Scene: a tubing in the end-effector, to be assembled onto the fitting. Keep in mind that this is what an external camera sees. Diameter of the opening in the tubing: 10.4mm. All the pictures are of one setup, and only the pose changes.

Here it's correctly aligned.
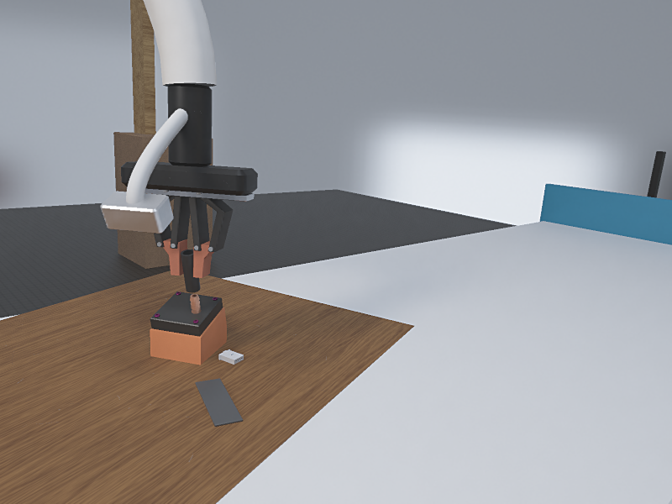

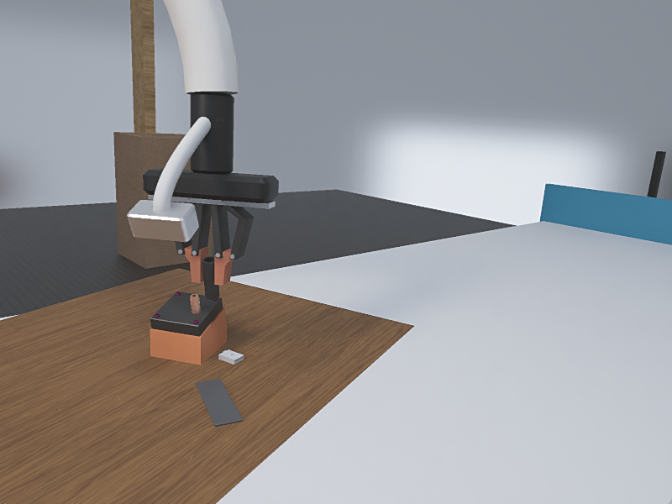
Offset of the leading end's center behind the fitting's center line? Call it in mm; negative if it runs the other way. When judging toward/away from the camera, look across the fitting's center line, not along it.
-8.4
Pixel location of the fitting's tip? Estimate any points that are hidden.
[194, 295]
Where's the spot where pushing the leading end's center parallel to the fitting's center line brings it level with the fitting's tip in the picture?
[212, 297]
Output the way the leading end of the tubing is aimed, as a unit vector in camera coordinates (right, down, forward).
[-0.04, 0.89, 0.46]

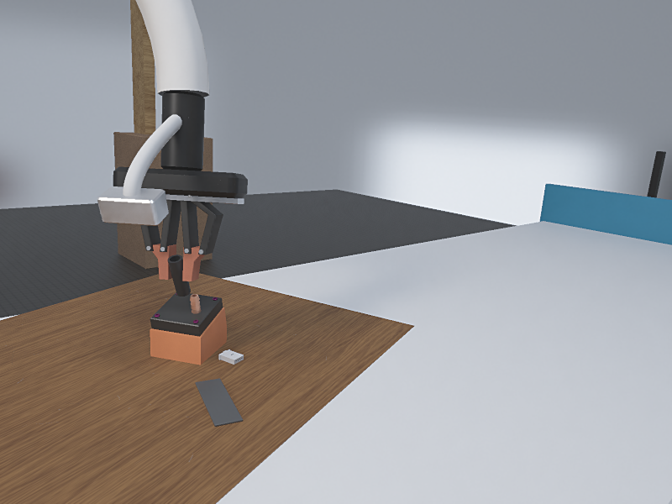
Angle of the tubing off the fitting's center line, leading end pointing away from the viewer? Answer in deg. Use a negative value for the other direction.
5
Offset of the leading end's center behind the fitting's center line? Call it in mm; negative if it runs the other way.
5.9
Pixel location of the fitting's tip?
[194, 295]
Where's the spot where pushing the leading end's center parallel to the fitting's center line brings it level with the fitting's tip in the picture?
[184, 294]
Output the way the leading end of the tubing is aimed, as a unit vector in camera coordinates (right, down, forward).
[0.05, 0.83, 0.56]

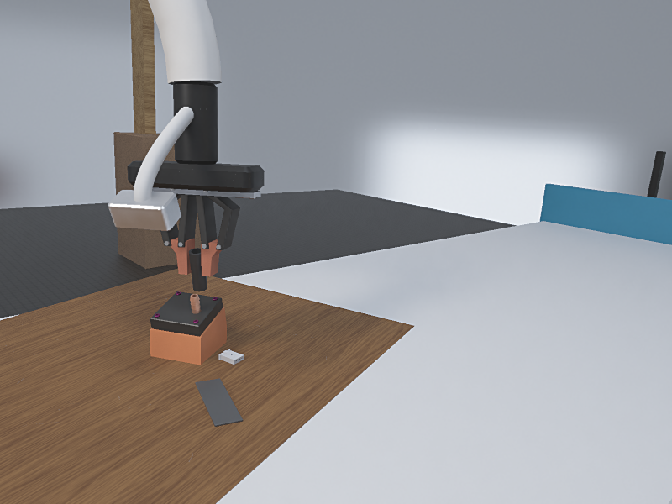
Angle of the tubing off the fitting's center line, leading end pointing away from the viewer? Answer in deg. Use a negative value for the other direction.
1
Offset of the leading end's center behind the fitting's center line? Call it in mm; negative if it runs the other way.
-3.6
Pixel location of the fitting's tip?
[194, 295]
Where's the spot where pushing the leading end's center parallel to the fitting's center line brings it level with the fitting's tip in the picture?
[201, 296]
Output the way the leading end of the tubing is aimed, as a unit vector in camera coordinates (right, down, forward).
[-0.02, 0.89, 0.46]

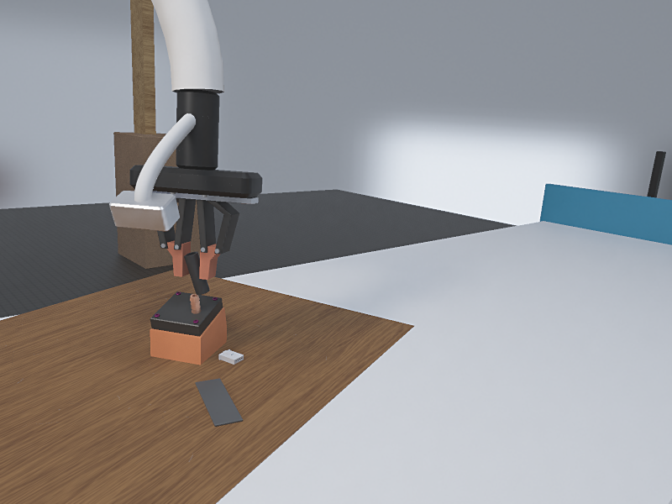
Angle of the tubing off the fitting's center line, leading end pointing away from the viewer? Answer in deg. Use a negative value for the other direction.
-14
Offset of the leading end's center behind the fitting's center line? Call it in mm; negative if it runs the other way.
1.0
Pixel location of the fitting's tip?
[194, 295]
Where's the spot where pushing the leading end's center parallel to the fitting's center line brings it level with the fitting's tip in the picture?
[203, 293]
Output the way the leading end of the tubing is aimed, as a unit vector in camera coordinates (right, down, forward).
[0.22, 0.93, 0.29]

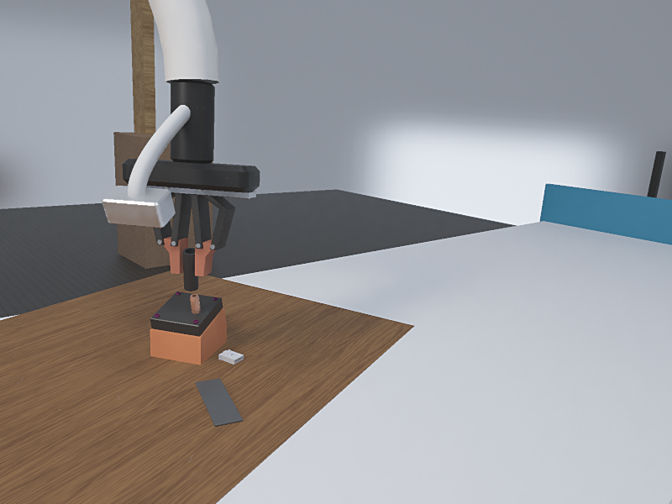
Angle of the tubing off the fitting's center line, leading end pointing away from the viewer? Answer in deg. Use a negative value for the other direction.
3
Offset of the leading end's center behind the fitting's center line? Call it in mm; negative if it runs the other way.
-3.5
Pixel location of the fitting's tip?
[194, 295]
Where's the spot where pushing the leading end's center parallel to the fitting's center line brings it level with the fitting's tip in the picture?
[192, 297]
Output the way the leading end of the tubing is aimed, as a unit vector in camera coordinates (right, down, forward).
[-0.11, 0.87, 0.48]

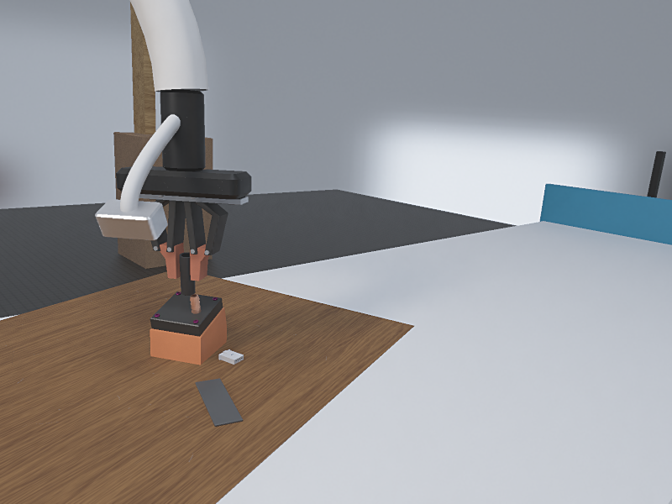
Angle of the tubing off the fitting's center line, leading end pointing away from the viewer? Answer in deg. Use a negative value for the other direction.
-3
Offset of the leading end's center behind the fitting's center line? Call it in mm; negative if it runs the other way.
5.8
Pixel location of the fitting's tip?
[194, 295]
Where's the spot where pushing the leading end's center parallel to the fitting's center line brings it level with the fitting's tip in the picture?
[188, 293]
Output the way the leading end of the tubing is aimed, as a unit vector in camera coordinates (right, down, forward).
[-0.07, 0.92, 0.39]

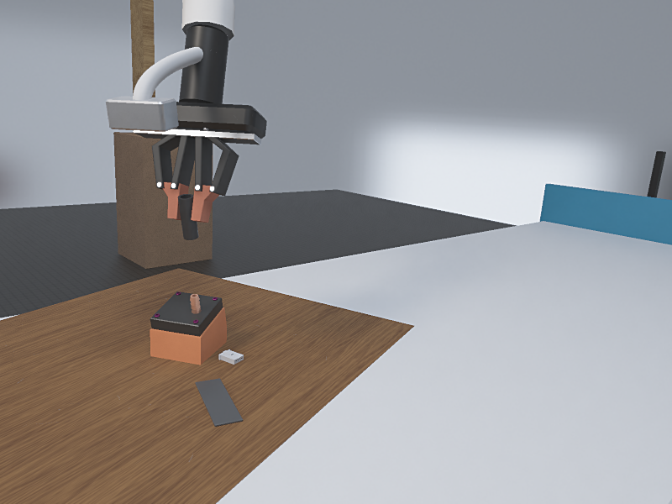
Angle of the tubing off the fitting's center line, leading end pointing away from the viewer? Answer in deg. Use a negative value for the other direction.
0
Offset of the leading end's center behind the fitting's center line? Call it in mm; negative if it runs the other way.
0.3
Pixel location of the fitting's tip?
[194, 295]
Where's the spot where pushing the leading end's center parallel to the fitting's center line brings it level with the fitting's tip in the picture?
[198, 294]
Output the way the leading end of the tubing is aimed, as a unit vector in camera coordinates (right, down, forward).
[0.00, 0.89, 0.46]
